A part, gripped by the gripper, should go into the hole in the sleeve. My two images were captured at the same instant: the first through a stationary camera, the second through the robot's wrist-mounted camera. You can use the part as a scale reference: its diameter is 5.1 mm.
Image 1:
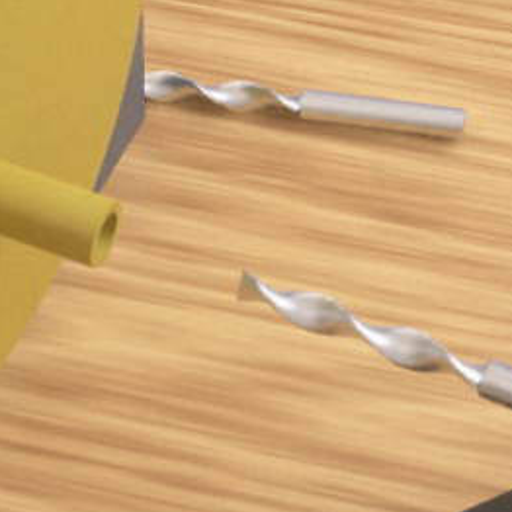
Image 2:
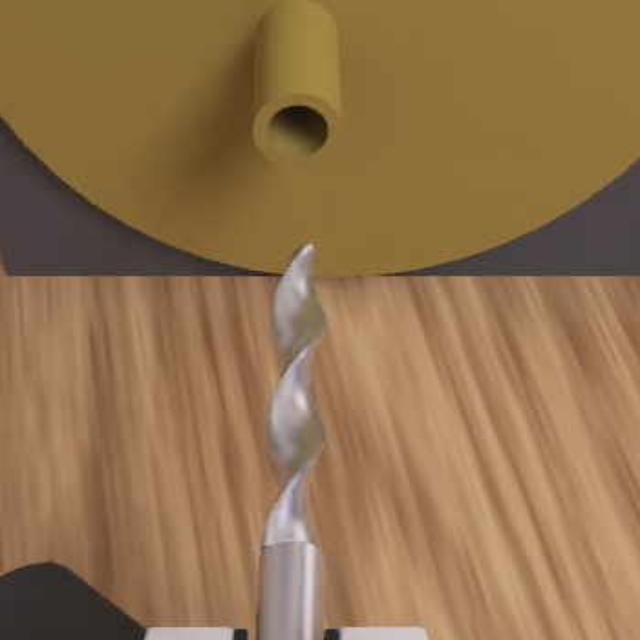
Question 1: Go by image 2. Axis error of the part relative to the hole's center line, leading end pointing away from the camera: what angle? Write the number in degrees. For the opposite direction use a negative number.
0

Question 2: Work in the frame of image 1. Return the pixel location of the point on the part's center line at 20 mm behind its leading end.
[389, 340]

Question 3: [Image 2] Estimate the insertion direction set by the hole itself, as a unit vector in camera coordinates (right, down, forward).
[0.00, -0.81, 0.59]

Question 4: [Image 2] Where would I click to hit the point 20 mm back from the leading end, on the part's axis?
[295, 429]

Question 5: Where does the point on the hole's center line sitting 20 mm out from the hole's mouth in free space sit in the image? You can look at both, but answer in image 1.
[249, 285]

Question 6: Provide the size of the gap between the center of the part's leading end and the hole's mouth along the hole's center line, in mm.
19 mm

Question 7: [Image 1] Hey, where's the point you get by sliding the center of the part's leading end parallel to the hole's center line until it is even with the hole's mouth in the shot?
[107, 237]

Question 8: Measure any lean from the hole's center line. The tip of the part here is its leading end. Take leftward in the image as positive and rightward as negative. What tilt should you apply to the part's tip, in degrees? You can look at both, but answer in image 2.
2°

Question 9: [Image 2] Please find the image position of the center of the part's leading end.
[300, 262]

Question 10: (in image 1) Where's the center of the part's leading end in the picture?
[241, 284]

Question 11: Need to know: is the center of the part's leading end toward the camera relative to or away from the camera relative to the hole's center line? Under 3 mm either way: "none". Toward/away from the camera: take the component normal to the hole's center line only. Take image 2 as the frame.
none

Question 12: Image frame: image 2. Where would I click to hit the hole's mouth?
[297, 131]

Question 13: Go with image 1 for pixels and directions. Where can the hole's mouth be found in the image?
[106, 234]

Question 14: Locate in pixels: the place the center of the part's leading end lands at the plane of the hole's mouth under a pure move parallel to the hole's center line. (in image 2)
[299, 136]
